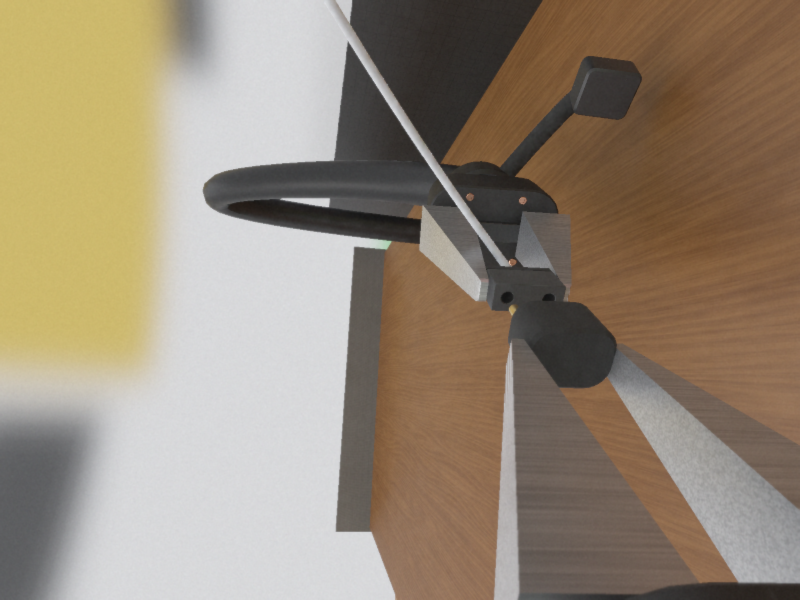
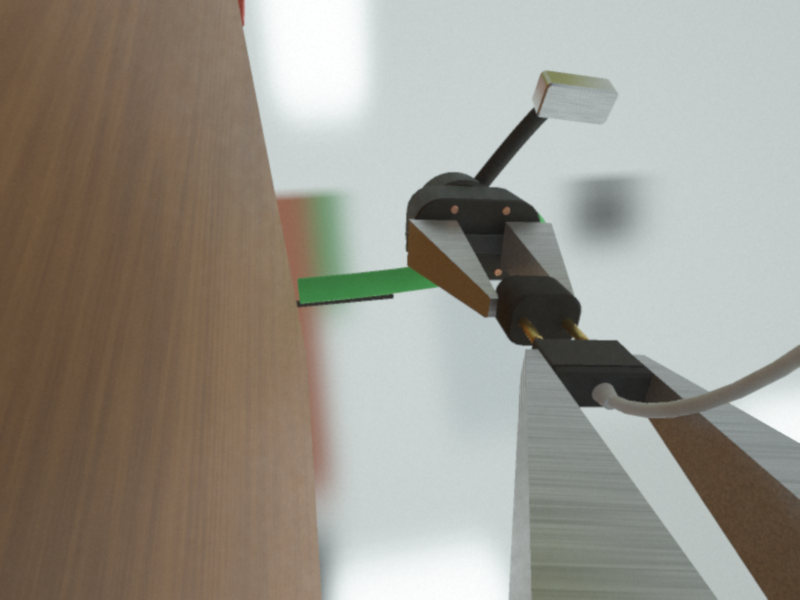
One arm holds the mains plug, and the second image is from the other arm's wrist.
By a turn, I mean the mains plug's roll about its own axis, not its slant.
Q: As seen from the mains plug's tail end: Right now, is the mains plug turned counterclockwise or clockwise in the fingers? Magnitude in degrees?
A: counterclockwise, 1 degree
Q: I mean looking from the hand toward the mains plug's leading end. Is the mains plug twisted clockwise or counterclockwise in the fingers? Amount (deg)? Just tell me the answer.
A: counterclockwise, 1 degree
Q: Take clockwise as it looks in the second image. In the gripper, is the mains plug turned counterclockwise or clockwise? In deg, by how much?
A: clockwise, 1 degree
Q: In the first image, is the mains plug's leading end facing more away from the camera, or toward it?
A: away
